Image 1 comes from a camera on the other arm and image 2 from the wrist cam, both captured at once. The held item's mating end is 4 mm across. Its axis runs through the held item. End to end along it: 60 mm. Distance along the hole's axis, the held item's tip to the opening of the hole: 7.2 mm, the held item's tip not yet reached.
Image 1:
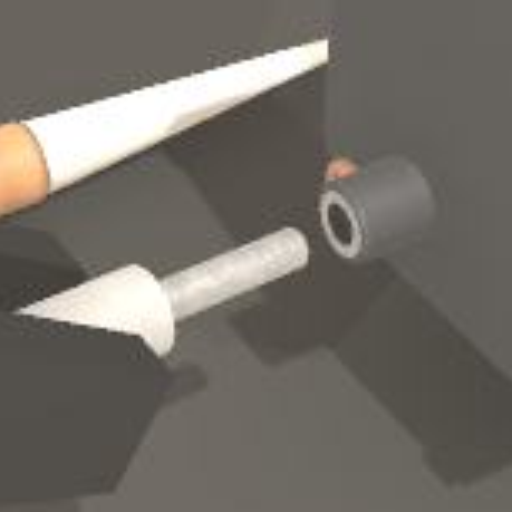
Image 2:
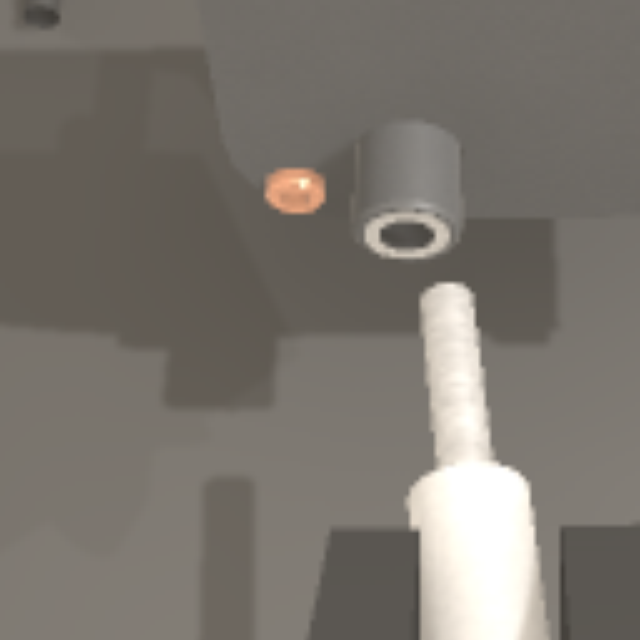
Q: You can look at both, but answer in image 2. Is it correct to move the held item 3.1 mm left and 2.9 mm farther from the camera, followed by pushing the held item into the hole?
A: No. Tilt the held item's tail end 5° left and 5° farther from the camera, pivoting on its tip. Then make that move, and push it straight in.
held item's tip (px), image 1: [299, 245]
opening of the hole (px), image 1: [340, 224]
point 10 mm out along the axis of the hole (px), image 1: [255, 258]
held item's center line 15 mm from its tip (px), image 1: [173, 298]
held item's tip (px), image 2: [445, 293]
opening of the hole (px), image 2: [406, 235]
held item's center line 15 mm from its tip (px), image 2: [464, 459]
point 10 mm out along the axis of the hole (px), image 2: [405, 343]
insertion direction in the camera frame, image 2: [-0.01, -0.79, 0.62]
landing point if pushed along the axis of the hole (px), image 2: [445, 215]
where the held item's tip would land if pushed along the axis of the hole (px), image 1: [361, 220]
